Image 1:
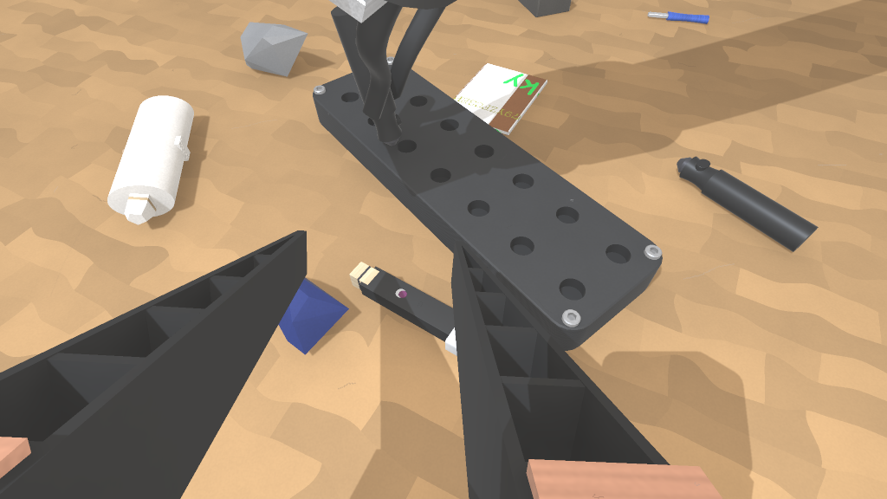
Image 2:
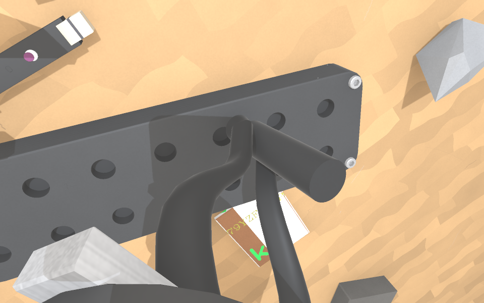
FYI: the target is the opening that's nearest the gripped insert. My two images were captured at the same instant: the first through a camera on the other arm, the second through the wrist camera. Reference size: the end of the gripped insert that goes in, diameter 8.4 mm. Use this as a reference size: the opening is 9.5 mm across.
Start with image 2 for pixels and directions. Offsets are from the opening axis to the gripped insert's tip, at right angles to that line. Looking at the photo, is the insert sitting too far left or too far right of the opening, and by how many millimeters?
Too far right, 5 mm
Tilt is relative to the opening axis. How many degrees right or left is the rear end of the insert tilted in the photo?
8.8° right.
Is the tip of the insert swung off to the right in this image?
No.
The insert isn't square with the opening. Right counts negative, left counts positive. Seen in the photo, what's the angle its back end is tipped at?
-8.8°
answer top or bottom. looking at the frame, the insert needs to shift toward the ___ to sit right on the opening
bottom
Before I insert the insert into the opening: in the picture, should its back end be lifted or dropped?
Dropped
